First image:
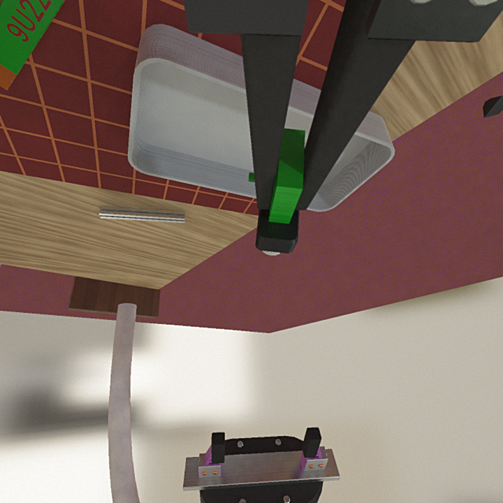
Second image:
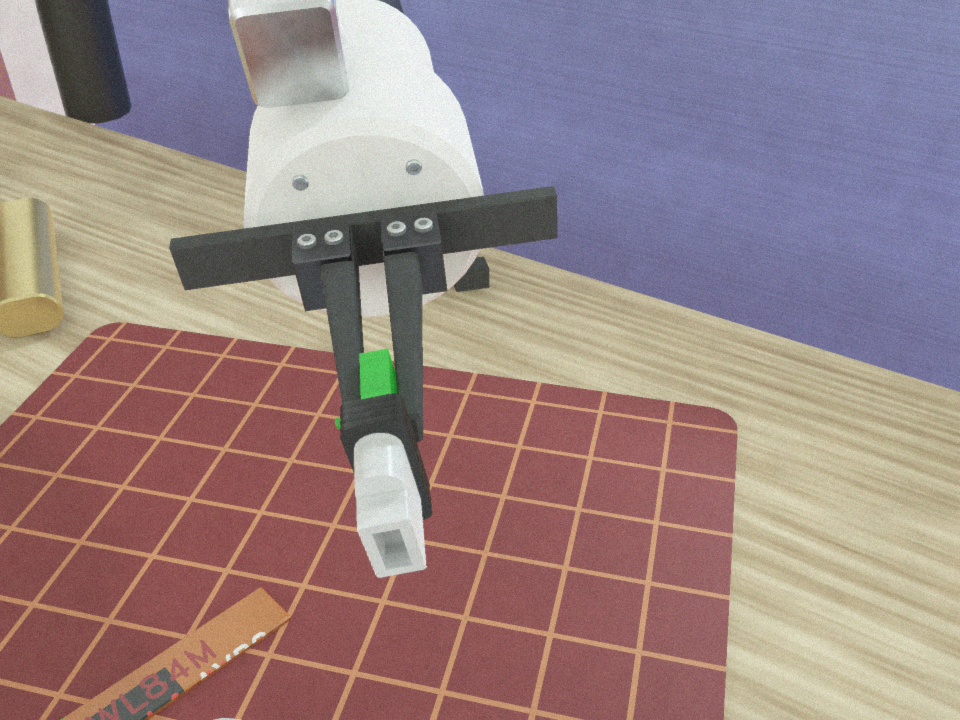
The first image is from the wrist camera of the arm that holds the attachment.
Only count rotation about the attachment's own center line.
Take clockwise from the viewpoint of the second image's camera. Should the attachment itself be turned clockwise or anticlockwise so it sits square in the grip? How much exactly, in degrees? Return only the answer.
Clockwise, 5°
